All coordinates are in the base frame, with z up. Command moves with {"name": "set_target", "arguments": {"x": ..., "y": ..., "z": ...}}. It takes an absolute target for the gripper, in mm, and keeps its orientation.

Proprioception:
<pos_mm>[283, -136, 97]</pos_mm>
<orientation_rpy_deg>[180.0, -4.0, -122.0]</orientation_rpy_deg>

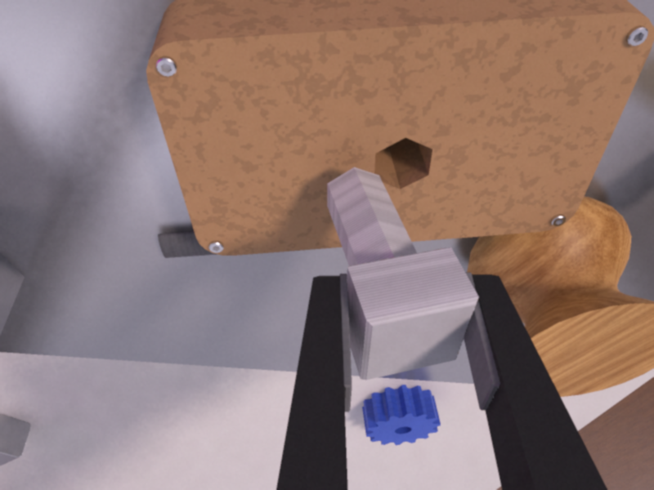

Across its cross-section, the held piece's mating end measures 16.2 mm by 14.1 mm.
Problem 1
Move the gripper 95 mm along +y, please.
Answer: {"name": "set_target", "arguments": {"x": 283, "y": -41, "z": 97}}
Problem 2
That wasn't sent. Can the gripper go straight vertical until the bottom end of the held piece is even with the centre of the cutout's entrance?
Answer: {"name": "set_target", "arguments": {"x": 283, "y": -136, "z": 88}}
